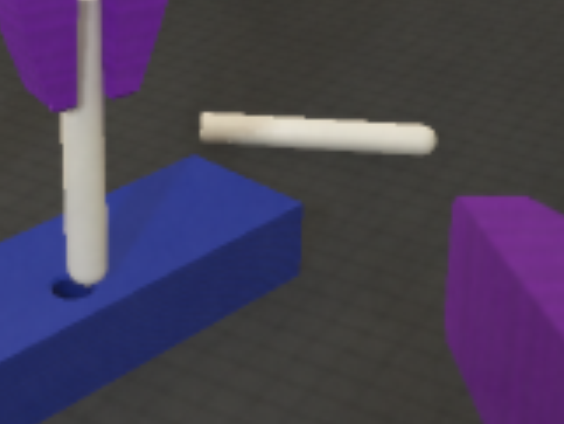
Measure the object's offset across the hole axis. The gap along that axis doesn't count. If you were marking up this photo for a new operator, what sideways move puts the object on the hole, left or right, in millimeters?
Left, 3.1 mm
